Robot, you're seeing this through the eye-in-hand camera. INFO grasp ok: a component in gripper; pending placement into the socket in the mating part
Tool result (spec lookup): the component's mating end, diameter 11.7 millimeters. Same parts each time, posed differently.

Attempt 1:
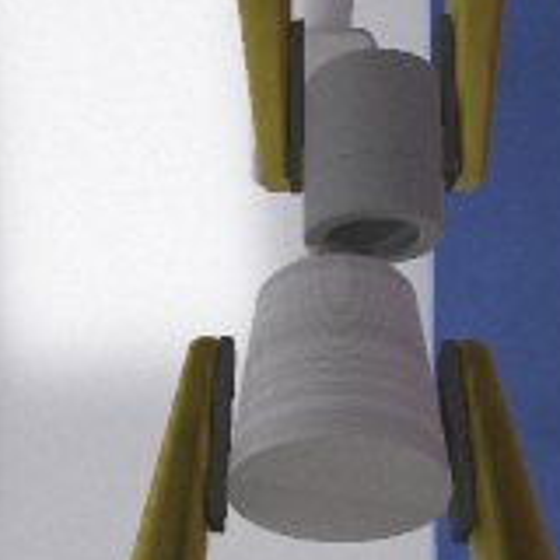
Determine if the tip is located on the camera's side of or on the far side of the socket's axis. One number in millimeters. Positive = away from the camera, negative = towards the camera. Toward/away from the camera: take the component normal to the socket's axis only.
1

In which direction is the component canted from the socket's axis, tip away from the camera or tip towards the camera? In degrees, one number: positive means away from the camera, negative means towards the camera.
18

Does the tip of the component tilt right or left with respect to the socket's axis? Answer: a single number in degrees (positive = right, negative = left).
-1

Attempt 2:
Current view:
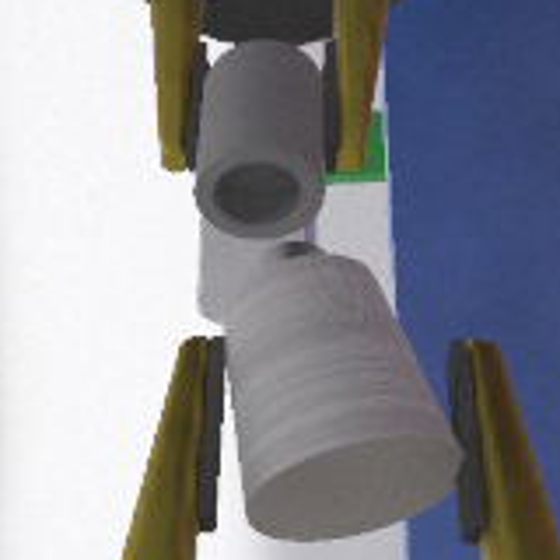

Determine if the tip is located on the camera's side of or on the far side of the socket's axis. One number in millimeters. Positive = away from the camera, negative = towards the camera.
1

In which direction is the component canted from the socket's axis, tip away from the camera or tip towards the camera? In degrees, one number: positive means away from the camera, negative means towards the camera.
-2

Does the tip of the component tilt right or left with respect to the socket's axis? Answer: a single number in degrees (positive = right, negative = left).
-14

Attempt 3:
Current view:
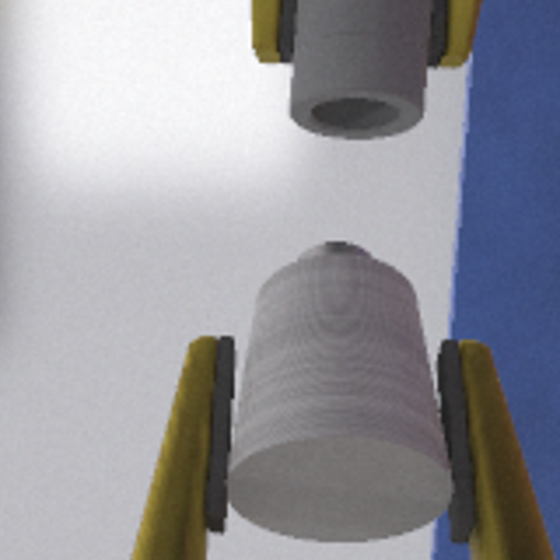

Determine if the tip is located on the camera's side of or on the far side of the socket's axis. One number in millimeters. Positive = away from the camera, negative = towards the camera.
-3

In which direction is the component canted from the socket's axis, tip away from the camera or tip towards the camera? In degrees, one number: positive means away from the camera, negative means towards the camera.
29

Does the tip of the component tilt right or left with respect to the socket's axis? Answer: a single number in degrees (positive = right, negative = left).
-4

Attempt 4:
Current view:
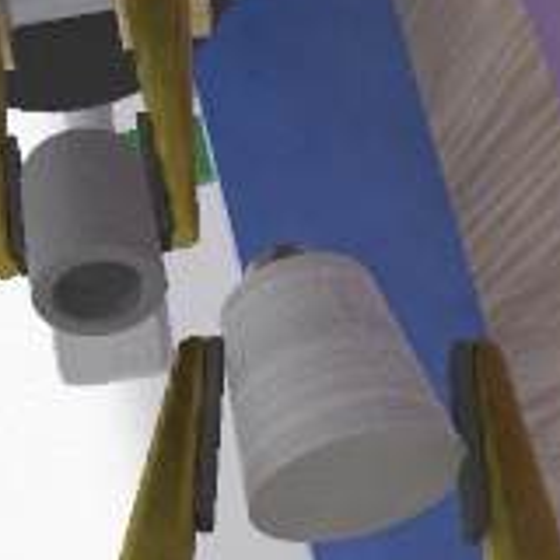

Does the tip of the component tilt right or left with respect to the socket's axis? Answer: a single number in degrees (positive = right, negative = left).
-2

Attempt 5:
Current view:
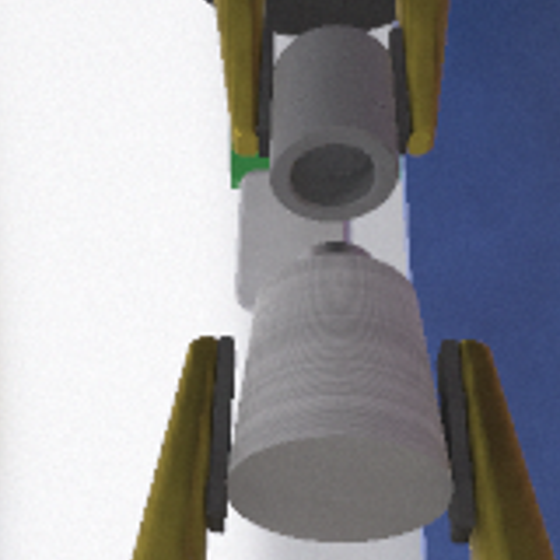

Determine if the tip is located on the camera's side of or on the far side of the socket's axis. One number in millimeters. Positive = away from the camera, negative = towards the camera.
0

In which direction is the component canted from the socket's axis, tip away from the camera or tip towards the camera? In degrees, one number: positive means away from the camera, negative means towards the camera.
0

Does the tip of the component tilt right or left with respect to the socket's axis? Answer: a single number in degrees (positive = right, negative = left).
0

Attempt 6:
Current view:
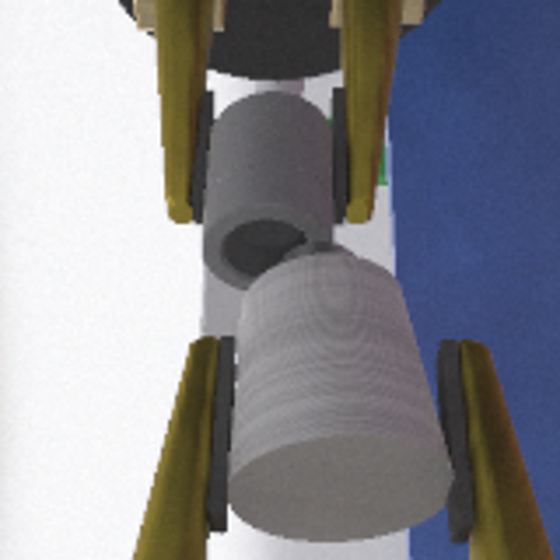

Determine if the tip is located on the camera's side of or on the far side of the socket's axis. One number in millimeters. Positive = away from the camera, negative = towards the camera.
-2

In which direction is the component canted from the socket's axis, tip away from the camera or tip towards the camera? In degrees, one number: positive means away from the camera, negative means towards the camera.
0

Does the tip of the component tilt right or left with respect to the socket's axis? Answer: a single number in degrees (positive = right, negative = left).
-4
